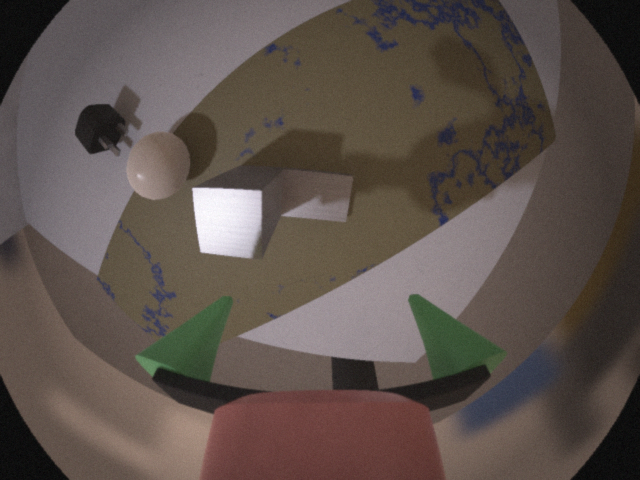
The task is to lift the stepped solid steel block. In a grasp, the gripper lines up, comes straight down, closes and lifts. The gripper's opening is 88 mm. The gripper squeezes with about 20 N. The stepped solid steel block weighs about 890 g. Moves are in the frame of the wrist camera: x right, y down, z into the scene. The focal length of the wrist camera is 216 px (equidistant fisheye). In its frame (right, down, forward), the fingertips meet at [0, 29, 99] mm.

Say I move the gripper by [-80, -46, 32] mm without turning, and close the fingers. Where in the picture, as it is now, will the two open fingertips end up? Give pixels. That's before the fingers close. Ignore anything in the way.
[157, 219] and [263, 213]

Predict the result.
A finger hits the stepped solid steel block on the way in.

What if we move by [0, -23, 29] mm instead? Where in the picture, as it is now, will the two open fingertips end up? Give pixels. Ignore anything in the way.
[249, 251] and [391, 250]

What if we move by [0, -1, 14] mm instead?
[241, 292] and [399, 290]

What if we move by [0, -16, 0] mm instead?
[231, 267] and [410, 265]

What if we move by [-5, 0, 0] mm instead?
[224, 298] and [400, 298]
